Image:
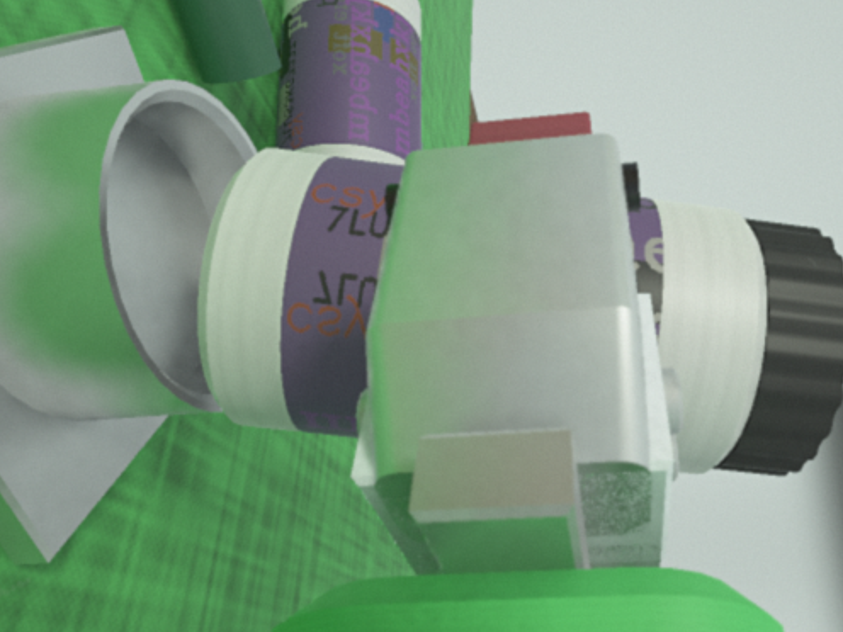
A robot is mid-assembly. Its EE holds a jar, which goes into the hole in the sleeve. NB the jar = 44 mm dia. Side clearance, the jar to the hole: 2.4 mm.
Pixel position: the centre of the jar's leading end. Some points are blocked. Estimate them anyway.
(254, 286)
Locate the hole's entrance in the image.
(216, 250)
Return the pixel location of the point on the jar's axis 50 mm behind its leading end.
(561, 323)
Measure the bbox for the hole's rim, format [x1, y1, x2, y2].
[115, 100, 282, 393]
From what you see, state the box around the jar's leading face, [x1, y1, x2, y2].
[198, 160, 293, 410]
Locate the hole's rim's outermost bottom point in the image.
(236, 390)
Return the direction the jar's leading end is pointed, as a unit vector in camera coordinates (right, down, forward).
[-0.99, -0.12, -0.06]
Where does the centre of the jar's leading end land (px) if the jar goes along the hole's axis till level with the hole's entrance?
(200, 291)
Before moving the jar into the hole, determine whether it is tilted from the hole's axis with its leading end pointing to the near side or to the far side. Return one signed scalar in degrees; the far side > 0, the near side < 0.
-6.8
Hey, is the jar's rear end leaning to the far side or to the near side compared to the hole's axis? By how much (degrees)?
Far side, 6.8 degrees
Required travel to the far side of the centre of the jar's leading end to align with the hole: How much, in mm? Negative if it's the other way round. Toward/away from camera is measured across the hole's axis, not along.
+6.6
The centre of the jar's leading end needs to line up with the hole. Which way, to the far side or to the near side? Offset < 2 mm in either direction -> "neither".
Far side
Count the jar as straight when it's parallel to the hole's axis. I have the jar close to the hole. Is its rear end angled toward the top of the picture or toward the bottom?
Bottom
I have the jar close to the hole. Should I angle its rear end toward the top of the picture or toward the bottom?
Top
